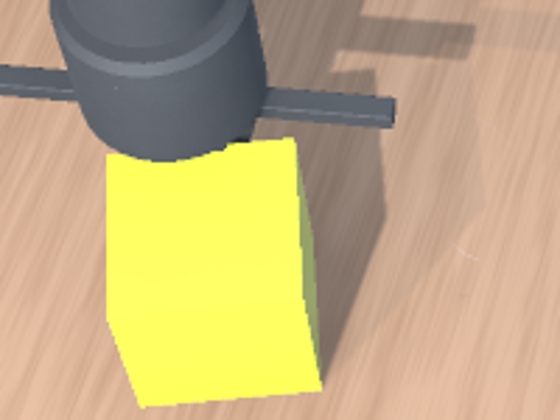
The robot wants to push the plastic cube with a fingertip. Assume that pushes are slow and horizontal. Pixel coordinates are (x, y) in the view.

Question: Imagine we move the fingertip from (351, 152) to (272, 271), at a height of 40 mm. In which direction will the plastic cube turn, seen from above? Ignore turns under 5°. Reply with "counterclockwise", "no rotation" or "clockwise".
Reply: clockwise

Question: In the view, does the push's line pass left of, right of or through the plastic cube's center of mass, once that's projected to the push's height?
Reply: Right of it

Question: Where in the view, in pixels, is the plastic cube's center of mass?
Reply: (216, 274)

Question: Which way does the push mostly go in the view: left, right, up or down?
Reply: down
